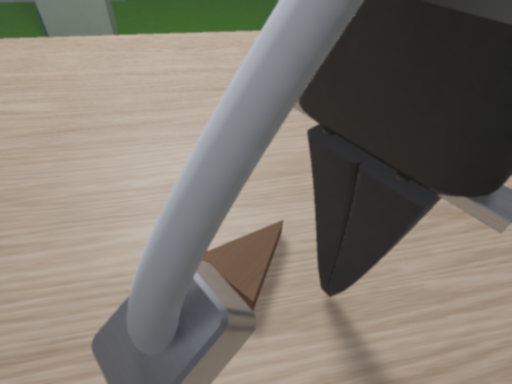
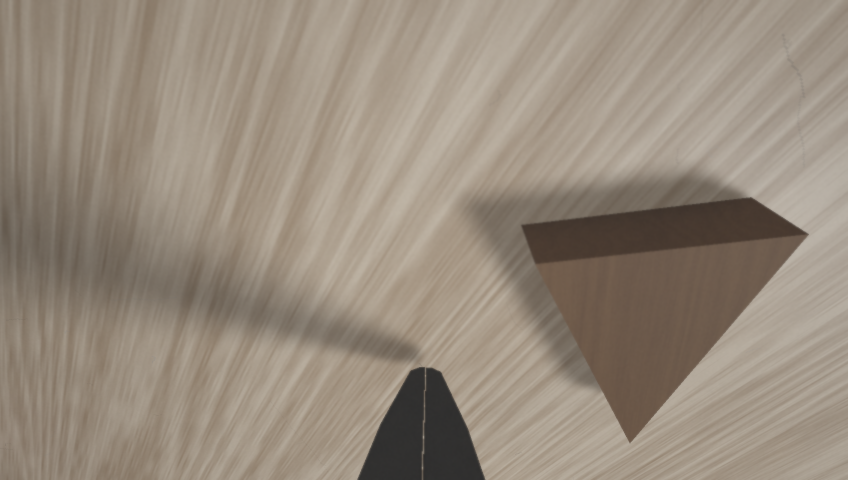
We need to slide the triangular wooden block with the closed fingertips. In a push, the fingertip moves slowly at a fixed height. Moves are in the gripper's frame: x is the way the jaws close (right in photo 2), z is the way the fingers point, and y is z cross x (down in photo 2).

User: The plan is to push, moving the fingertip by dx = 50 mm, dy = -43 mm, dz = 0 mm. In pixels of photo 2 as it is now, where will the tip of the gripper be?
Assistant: (648, 256)

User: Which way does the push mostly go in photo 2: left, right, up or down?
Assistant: right

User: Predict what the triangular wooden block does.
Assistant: It slides, and turns clockwise by about 40° (seen from above).

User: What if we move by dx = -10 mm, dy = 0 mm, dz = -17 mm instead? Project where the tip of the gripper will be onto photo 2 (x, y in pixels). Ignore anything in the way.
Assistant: (383, 425)
